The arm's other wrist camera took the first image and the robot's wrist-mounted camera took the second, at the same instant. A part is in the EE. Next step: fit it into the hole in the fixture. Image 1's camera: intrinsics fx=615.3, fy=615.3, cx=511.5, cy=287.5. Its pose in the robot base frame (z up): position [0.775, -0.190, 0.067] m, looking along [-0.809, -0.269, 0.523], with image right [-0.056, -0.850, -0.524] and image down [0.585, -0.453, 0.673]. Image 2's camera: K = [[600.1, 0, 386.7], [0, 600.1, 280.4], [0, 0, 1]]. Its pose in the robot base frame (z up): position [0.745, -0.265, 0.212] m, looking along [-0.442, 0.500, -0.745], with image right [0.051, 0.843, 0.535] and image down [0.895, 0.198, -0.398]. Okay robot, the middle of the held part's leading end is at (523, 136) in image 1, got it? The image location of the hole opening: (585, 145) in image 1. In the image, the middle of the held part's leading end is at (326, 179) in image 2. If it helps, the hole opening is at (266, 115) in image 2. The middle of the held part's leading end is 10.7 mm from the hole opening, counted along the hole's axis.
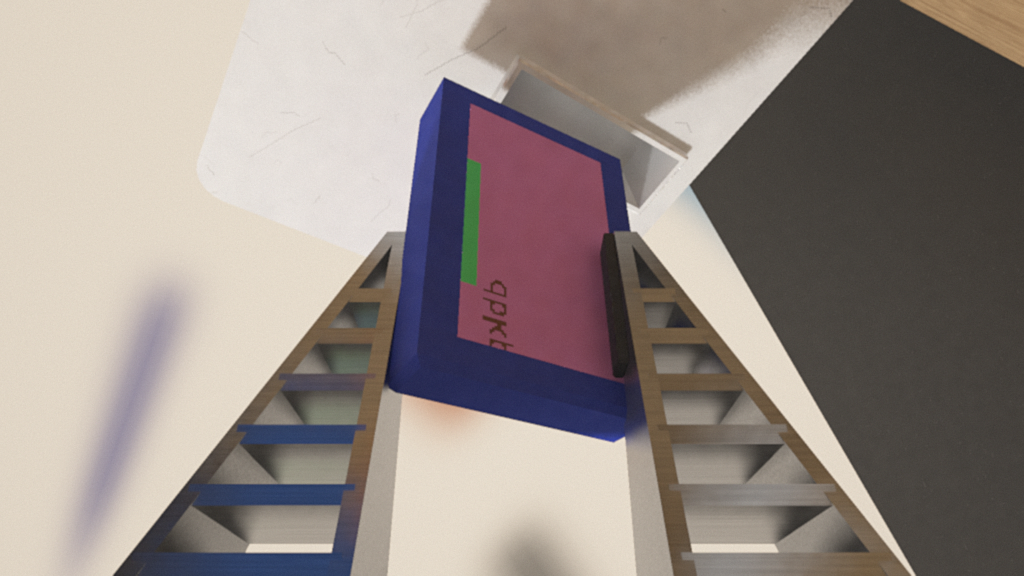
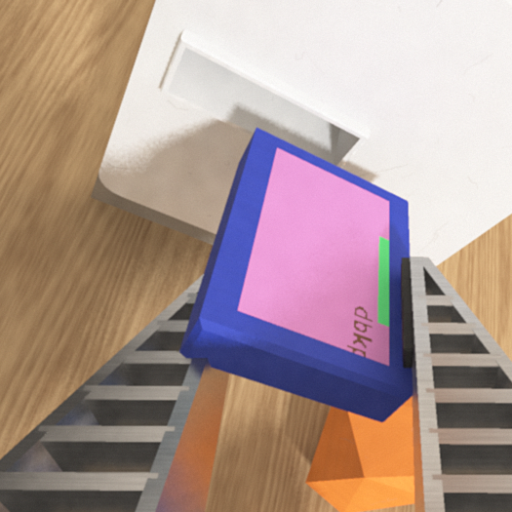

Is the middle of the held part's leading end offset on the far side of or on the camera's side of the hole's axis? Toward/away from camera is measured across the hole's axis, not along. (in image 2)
far side
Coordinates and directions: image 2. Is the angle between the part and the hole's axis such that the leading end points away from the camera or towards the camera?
away
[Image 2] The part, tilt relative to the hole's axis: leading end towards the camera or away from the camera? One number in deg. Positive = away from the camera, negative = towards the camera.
14.5
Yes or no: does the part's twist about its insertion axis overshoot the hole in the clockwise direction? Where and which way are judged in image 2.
No
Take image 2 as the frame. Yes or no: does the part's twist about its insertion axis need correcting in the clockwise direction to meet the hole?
Yes
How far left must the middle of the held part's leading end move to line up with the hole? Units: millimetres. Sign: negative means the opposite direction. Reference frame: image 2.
16.8
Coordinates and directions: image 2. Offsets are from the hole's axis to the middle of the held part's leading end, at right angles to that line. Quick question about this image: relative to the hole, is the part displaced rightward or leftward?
It's displaced rightward.
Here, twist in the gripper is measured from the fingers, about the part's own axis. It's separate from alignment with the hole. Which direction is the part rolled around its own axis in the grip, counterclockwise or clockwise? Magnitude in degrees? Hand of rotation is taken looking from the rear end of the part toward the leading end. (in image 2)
clockwise, 29.9°
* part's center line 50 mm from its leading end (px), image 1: (527, 363)
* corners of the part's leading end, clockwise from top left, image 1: (447, 80), (611, 156), (587, 183), (428, 113)
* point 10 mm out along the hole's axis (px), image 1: (594, 168)
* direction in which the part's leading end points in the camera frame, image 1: [0.00, -0.82, 0.58]
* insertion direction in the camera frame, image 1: [-0.09, -0.65, 0.75]
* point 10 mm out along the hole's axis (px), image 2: (257, 146)
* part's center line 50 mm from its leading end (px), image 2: (304, 345)
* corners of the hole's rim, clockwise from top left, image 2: (185, 46), (360, 138), (332, 171), (167, 91)
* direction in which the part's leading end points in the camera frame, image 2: [0.00, -0.70, 0.71]
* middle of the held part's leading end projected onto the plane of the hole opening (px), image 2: (332, 146)
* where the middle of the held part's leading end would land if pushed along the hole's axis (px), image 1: (517, 111)
